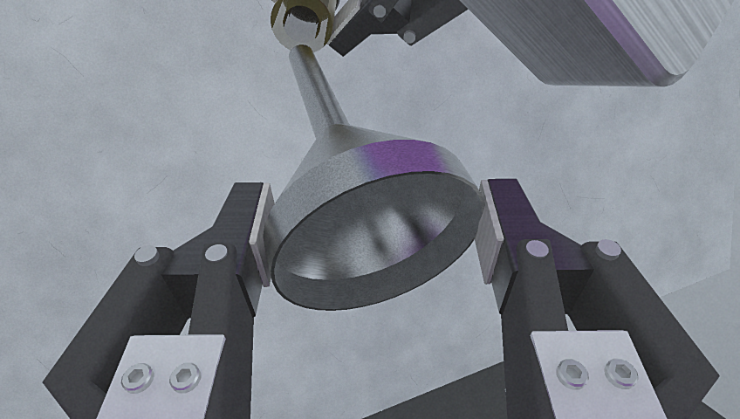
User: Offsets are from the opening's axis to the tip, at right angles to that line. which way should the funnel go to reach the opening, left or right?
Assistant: left
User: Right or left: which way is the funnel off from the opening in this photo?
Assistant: It's off to the right.
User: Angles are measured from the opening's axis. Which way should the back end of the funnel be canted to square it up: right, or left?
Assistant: It should be canted left.
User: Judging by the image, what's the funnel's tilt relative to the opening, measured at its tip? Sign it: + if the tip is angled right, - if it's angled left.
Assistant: -20°
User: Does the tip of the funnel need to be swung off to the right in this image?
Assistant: Yes.
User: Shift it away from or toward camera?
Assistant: Toward
